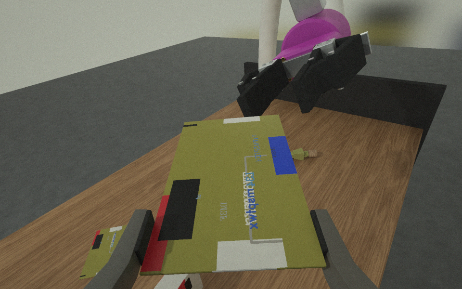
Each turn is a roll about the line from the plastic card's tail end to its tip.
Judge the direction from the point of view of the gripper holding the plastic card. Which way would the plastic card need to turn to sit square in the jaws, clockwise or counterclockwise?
clockwise

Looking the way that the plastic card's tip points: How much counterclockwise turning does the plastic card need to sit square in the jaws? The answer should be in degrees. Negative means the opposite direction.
-5

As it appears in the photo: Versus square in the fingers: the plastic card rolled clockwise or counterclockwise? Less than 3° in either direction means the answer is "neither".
counterclockwise

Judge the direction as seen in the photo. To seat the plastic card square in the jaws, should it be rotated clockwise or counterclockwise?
clockwise
